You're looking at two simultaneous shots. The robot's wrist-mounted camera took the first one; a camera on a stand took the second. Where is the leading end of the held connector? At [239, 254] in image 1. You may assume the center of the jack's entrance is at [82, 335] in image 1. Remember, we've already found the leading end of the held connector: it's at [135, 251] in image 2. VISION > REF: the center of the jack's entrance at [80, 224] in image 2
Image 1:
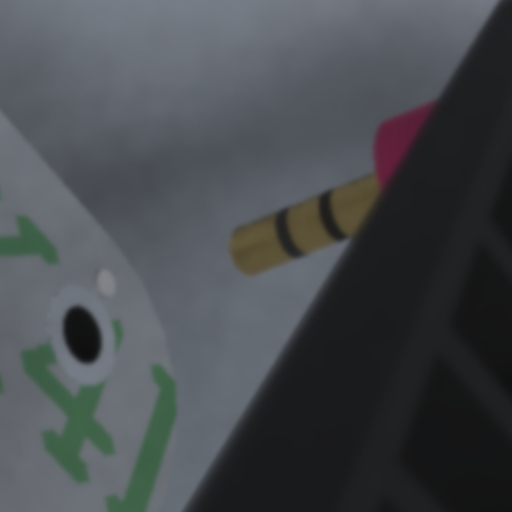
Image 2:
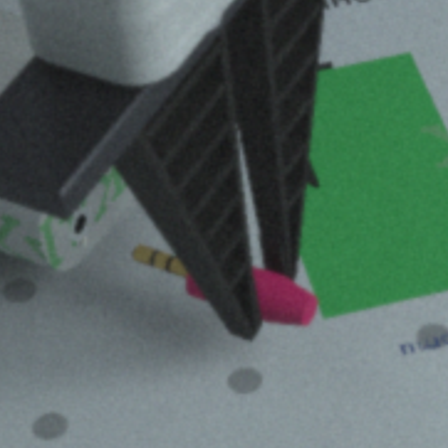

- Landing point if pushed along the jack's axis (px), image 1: [93, 313]
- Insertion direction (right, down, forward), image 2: [-0.89, -0.28, 0.36]

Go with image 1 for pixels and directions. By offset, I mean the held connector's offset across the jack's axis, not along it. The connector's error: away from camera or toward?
Away from the camera.

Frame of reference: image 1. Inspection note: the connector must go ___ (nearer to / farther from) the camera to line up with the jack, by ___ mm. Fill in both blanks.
Nearer to, 2.0 mm
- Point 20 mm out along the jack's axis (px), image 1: [322, 238]
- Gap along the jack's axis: 12.6 mm
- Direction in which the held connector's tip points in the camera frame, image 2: [-0.89, -0.28, 0.36]
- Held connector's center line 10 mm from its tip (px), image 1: [361, 205]
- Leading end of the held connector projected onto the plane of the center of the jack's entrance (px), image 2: [81, 233]
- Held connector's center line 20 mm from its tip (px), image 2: [225, 282]

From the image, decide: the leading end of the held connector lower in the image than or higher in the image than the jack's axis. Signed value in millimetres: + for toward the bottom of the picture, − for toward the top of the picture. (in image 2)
1.6

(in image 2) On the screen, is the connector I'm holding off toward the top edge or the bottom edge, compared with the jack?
bottom

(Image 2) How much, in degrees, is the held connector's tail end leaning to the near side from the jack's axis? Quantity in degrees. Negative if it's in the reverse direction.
0
